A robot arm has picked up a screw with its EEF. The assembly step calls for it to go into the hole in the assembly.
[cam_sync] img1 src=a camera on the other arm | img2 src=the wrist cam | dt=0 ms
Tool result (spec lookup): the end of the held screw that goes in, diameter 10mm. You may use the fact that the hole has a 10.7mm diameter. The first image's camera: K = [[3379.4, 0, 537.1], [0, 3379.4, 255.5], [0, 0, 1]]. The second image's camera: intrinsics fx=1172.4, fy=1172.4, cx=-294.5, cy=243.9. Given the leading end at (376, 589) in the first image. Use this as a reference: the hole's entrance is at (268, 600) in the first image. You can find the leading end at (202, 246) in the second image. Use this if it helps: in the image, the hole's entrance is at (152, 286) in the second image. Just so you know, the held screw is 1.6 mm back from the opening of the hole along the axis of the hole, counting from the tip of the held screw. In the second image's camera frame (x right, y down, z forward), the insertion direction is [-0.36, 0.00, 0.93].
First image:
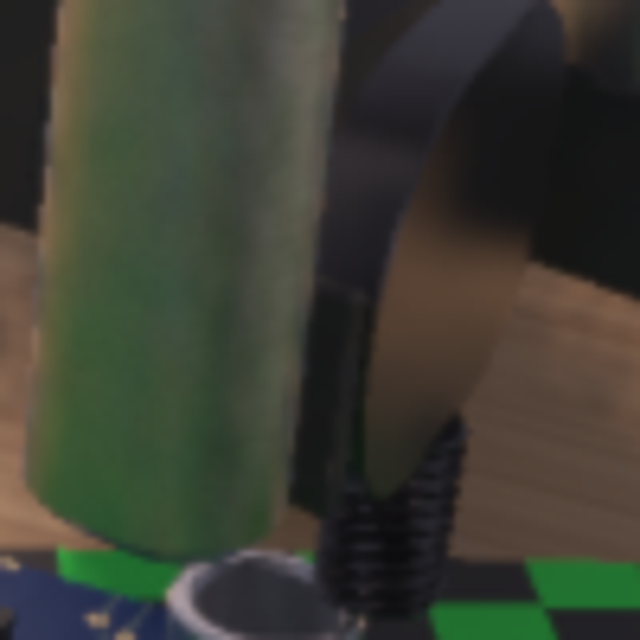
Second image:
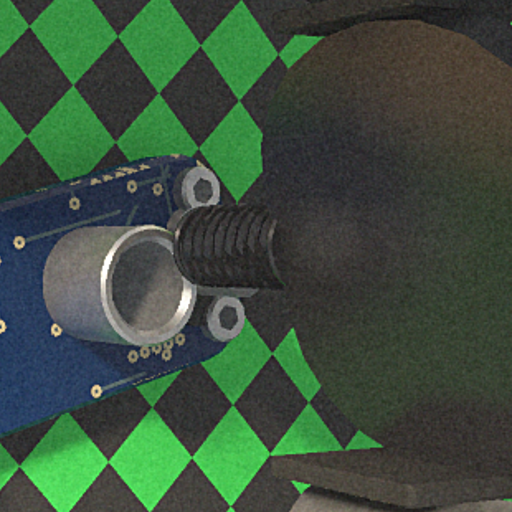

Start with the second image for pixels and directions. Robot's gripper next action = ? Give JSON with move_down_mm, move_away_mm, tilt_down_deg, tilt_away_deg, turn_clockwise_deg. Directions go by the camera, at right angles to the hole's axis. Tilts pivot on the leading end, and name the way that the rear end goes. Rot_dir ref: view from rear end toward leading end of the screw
{"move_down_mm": 4.9, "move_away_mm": -6.1, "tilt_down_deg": 0, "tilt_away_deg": 0, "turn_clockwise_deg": 0}
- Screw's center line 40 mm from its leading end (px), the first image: (453, 94)
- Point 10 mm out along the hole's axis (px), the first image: (285, 483)
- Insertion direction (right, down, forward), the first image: [-0.16, 0.89, 0.42]
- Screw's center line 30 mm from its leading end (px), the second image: (438, 244)
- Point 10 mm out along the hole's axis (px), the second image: (216, 289)
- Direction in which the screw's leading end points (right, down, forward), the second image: [-0.35, 0.01, 0.94]
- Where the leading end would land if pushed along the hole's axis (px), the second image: (192, 246)
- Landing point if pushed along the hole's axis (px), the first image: (373, 607)
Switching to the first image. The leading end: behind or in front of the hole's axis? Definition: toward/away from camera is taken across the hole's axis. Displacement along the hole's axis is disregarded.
Behind
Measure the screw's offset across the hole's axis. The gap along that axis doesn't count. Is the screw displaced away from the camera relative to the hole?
Yes
